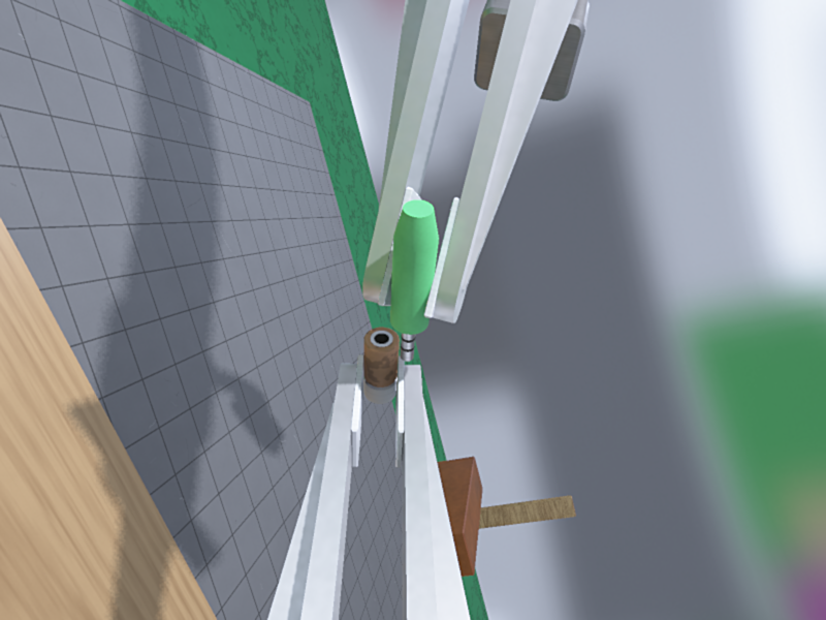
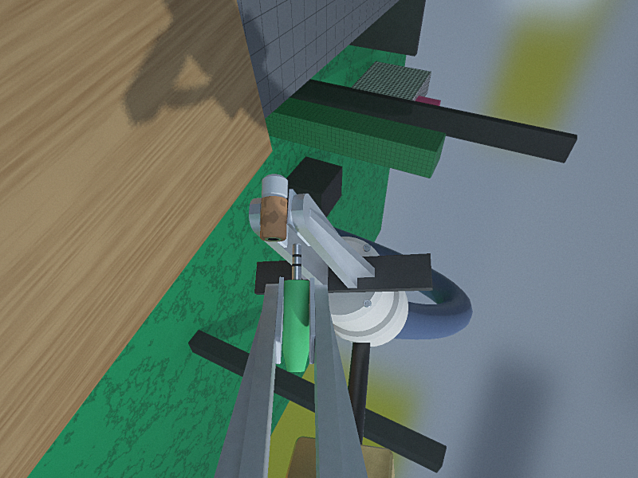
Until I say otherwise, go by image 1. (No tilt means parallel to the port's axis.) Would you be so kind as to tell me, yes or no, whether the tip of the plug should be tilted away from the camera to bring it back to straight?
No
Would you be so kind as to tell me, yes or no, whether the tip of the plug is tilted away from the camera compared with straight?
Yes
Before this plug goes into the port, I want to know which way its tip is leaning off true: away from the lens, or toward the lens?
Away from the lens
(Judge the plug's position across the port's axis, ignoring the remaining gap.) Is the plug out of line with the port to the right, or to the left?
right
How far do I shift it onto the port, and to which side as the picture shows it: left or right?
6.9 mm to the left
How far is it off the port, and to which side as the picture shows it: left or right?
6.9 mm to the right
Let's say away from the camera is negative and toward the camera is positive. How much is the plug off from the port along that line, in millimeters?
+6.9 mm
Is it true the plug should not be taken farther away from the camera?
No
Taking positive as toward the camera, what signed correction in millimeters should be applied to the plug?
-6.9 mm
